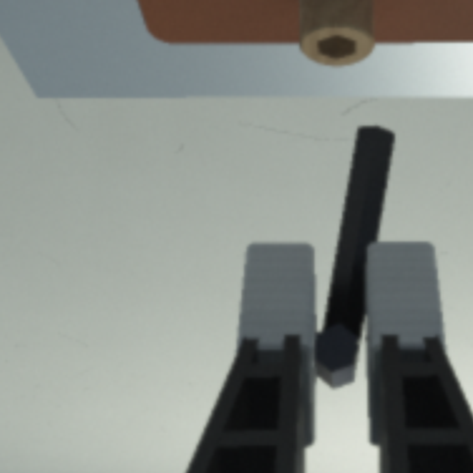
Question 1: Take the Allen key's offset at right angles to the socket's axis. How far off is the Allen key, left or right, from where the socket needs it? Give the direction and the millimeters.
6 mm right
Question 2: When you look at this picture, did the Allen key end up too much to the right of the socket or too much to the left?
right
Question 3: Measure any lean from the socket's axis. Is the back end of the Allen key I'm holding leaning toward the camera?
No.
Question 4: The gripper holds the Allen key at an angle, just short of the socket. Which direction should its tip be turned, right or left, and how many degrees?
Left, 10 degrees
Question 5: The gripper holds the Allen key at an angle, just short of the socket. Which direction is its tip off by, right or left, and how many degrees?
Right, 10 degrees
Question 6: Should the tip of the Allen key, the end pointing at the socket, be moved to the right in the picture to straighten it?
No
